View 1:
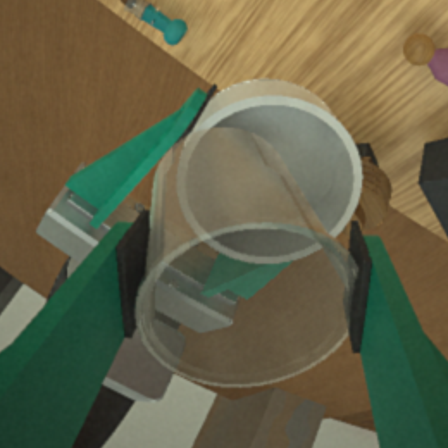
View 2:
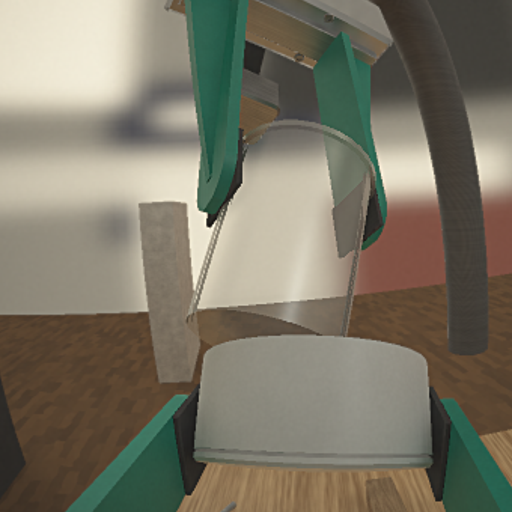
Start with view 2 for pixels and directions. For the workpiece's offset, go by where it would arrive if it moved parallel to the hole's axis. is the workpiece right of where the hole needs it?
no

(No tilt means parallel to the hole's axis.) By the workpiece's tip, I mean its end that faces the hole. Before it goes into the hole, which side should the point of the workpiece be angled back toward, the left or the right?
It should be angled back toward the right.

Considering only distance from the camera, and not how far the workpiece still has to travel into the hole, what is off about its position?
It is too close to the camera

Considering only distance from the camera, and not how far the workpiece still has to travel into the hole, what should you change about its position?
Move it farther from the camera

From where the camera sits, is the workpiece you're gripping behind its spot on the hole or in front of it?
In front
